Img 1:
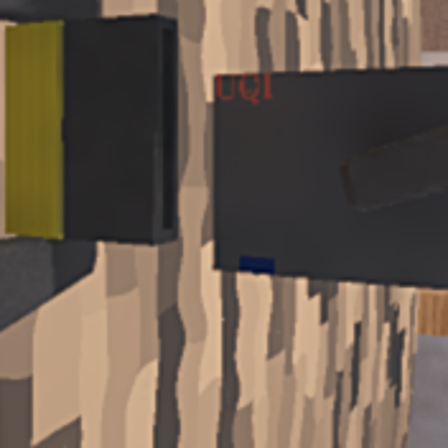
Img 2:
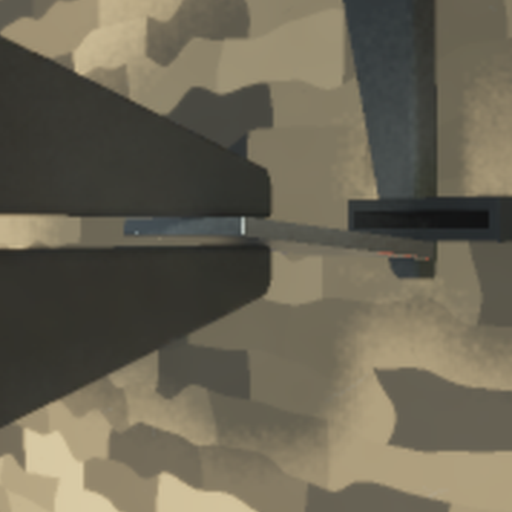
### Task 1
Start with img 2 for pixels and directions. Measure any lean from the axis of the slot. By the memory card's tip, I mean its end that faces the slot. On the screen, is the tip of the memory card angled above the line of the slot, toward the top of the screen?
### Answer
No

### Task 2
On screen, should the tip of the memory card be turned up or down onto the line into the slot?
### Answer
up

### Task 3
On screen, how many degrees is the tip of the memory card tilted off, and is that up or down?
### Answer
5°, down

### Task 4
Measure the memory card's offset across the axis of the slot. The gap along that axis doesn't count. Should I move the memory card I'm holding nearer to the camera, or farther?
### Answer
I should move it nearer.

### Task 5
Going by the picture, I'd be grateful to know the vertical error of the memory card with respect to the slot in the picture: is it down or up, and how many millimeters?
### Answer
Down, 4.1 mm

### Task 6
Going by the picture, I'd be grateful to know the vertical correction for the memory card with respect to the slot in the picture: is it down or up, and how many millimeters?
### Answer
Up, 4.1 mm

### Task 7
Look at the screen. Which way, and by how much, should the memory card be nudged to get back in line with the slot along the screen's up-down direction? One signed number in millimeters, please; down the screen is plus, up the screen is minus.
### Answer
-4.1 mm
